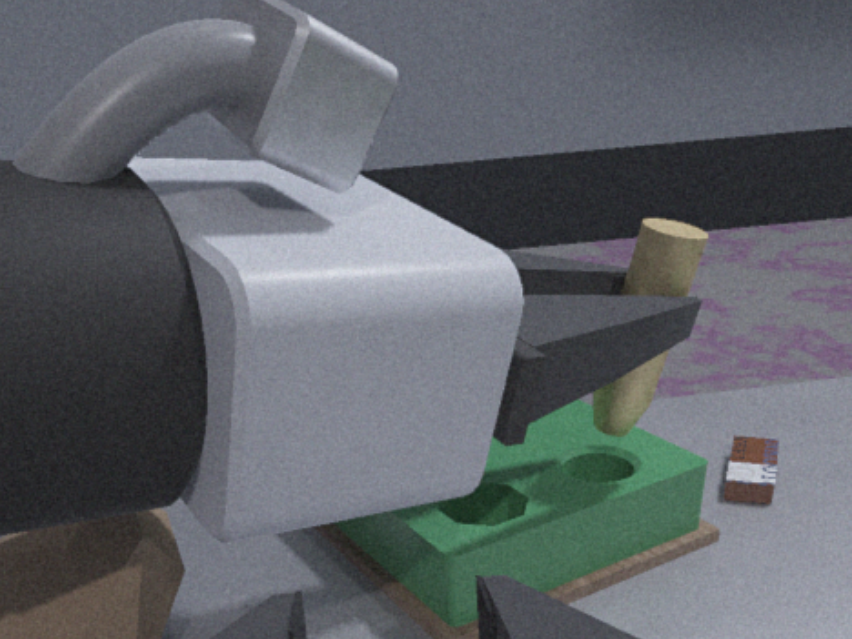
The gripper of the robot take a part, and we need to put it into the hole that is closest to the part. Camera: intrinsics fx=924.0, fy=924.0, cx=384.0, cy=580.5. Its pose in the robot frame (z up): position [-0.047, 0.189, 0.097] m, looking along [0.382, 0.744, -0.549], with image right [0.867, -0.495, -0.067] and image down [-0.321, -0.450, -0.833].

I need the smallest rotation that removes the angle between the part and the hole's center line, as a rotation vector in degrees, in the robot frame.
[-8, -10, 0]

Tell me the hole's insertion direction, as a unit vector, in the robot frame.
[0.00, 0.00, -1.00]

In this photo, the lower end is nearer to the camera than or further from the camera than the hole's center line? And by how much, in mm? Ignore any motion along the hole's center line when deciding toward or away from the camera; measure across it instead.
3 mm further

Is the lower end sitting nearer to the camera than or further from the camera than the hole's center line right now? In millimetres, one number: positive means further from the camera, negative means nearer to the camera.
3

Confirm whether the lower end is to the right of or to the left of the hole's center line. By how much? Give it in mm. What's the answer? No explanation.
3 mm right

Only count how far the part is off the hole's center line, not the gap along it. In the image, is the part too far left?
No

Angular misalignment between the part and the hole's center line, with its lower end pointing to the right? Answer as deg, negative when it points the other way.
-13

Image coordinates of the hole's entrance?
(598, 462)

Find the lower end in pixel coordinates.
(611, 428)

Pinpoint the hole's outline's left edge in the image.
(562, 461)

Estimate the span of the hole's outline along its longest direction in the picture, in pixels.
72

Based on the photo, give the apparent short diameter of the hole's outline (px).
31

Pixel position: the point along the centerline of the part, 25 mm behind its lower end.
(635, 351)

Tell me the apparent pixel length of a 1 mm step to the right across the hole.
3.3

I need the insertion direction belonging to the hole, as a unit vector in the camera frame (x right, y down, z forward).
[0.07, 0.83, 0.55]

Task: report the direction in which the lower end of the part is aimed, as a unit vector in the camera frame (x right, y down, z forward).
[-0.15, 0.81, 0.57]

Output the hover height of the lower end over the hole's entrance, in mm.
10

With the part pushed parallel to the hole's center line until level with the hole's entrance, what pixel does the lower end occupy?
(608, 458)

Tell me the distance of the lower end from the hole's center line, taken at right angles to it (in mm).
4
